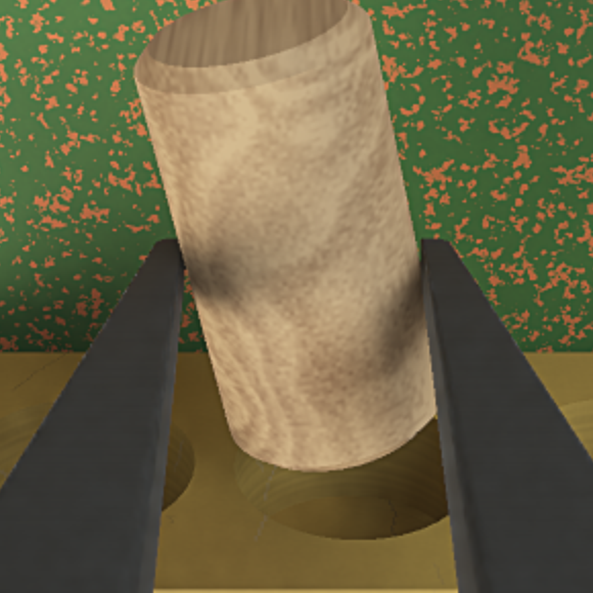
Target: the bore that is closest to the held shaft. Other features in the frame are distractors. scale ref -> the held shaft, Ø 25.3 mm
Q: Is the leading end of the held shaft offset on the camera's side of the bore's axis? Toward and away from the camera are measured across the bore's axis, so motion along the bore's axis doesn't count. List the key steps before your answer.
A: Leading end at (339, 417), bore at (354, 465)
Gap along the axis ≈ 7.4 mm
Pushed straight in, it lands at (339, 470)
Its miss has a component of 5.6 px towards the camera
Scale that way ≈ 4.97 px/mm
Offset = 5.6 / 4.97 = 1.1 mm
So: Yes

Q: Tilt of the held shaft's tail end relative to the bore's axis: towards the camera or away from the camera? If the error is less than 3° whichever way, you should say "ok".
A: ok

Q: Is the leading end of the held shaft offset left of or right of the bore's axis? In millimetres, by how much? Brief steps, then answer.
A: Leading end at (339, 417), bore at (354, 465)
Gap along the axis ≈ 7.4 mm
Pushed straight in, it lands at (339, 470)
Its miss has a component of 15.3 px left
Scale that way ≈ 8.47 px/mm
Offset = 15.3 / 8.47 = 1.8 mm
So: Left, 1.8 mm

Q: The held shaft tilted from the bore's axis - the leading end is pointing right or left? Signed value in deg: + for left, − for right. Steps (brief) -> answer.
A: Leading end at (339, 417)
30 mm back along its center line: (285, 187)
If it were straight, that would be at (343, 185)
The difference has a component of 58.5 px left
At about 9.27 px/mm, that's 58.5 / 9.27 = 6.3 mm
Its tail end leans asin(6.3 / 30) = 12° that way, so its leading end points right
So: -12

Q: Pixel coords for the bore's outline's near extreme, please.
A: (353, 540)

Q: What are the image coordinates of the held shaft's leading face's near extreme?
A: (338, 469)

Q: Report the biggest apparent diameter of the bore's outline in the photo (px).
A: 240 px

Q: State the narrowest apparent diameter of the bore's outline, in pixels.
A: 141 px

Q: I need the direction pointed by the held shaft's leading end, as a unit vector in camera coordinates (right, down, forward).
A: [0.21, 0.87, 0.44]
